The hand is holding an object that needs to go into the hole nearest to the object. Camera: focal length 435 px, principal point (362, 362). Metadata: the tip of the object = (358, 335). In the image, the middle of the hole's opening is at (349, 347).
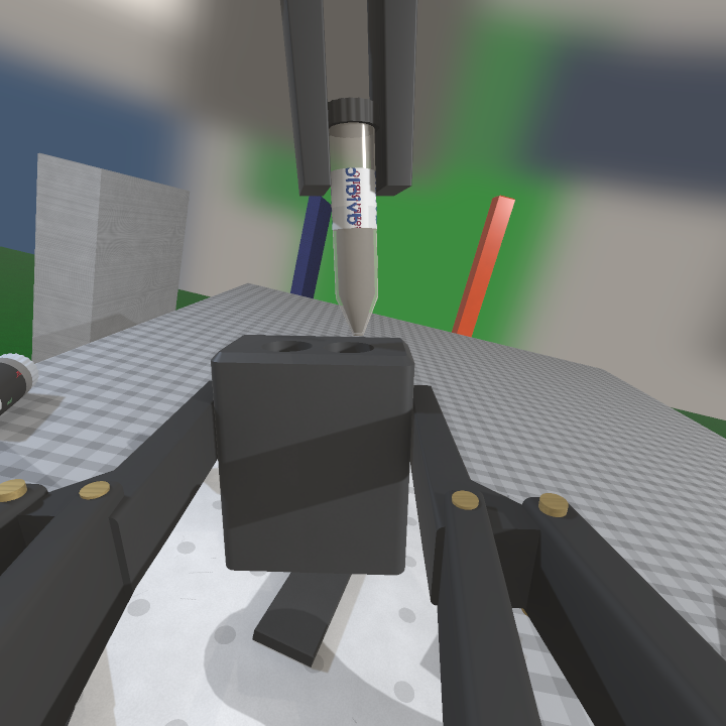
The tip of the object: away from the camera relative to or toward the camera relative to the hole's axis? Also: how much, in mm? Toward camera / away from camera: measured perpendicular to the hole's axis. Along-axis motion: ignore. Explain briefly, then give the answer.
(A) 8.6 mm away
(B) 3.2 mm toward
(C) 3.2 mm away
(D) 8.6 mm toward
Tip at (358, 335), hole at (349, 347)
Gap along the axis ≈ 2.9 mm
Pushed straight in, it lands at (358, 345)
Its miss has a component of 2.4 px away from the camera
Scale that way ≈ 0.76 px/mm
Offset = 2.4 / 0.76 = 3.2 mm
Final answer: C

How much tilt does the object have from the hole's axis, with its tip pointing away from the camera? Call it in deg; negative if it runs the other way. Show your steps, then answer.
If it were straight, the object would be seen about 79° from end-on
It's seen about 81° from end-on
Its tail end leans 81 - 79 = 2° away from the camera, so its tip points toward the camera
Final answer: -2
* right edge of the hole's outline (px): (374, 347)
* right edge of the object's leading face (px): (363, 334)
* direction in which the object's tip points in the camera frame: [0.03, 0.97, 0.22]
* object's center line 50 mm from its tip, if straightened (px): (360, 143)
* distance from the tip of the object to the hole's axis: 4.0 mm
